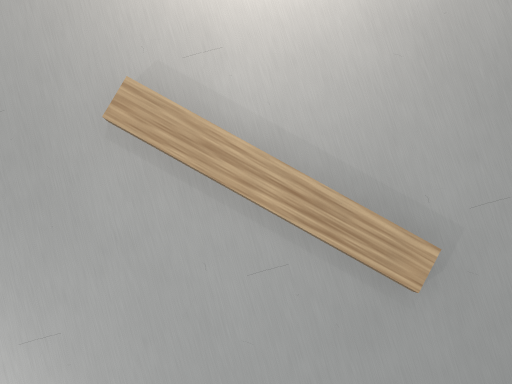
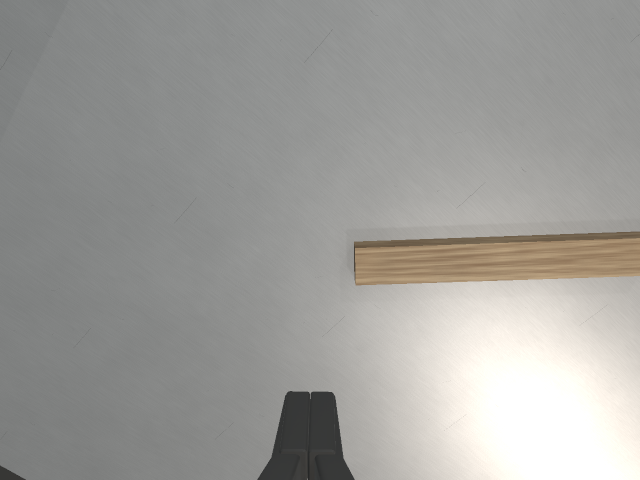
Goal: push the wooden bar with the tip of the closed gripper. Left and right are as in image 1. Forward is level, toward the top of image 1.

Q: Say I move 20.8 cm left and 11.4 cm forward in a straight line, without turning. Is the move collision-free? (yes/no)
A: yes
